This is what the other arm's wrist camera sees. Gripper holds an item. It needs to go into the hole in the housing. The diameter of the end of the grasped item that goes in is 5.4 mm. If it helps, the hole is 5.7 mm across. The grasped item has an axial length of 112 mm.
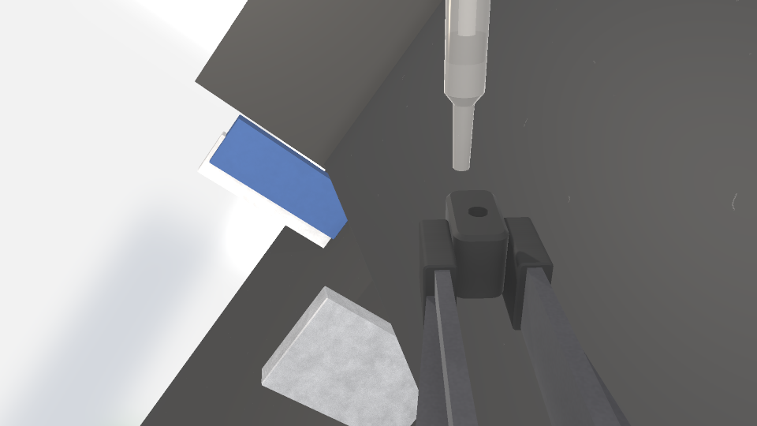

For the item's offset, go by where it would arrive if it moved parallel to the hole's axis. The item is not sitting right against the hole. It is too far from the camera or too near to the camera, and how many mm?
Too far from the camera, by 1.2 mm.
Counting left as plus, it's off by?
5.1 mm
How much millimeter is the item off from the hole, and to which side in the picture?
5.1 mm to the left
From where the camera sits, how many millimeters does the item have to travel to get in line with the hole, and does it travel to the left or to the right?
5.1 mm, to the right
